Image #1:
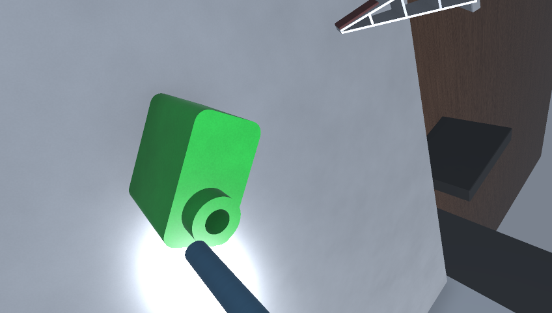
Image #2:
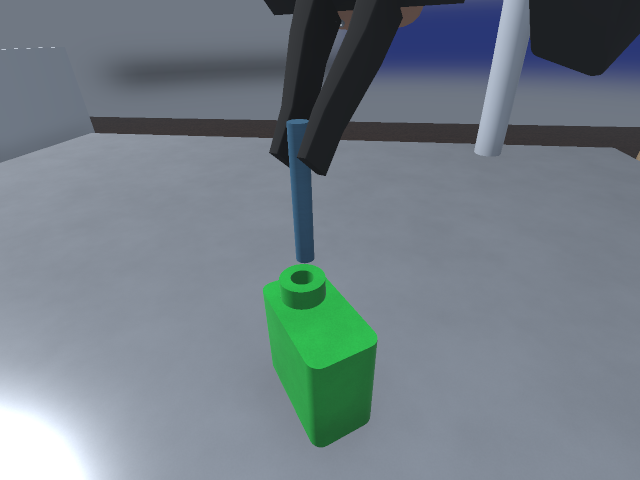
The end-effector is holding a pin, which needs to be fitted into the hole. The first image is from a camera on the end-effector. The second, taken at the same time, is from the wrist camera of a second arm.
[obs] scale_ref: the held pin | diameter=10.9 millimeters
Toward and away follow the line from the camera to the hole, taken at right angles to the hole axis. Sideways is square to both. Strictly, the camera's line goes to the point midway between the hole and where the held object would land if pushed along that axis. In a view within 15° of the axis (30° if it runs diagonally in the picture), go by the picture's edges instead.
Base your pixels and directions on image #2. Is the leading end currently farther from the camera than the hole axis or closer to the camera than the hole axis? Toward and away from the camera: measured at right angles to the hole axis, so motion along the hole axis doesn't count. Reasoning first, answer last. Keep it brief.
Image #2: leading end at (305, 258), hole at (302, 277)
Image #1: leading end at (196, 251), hole at (217, 222)
Let g be the gap along the axis, d the offset away from image #2's camera, and s the offset to the right in image #2
s ≈ 2.3 mm
In image #2 it looks 11.2 mm out along the axis: 0.8 g + 0.6 d = 11.2
In image #1 it looks 16.0 mm across the axis (down is positive): 0.98 d + 0.18 s = 16.0
Solving: g = 2.1 mm, d = 15.9 mm
Answer: farther
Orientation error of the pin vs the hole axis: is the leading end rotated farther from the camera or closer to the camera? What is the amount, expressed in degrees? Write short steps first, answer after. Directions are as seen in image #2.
If it were straight, the pin would be seen about 56° from end-on
It's seen about 56° from end-on
Its tail end leans 56 - 56 = 0°
Answer: 0°
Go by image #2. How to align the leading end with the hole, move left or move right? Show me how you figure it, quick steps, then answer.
Leading end at (305, 258), hole at (302, 277)
Gap along the axis ≈ 2.1 mm
Pushed straight in, it lands at (305, 261)
Its miss has a component of 4.0 px right
Scale that way ≈ 1.74 px/mm
Offset = 4.0 / 1.74 = 2.3 mm
Answer: left
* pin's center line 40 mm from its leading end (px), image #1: (242, 307)
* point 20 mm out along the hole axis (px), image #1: (239, 242)
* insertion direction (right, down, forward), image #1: [-0.62, -0.27, 0.74]
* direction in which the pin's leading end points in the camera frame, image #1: [-0.62, -0.27, 0.74]
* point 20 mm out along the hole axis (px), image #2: (300, 246)
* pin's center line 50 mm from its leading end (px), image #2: (300, 177)
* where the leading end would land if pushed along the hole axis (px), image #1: (194, 249)
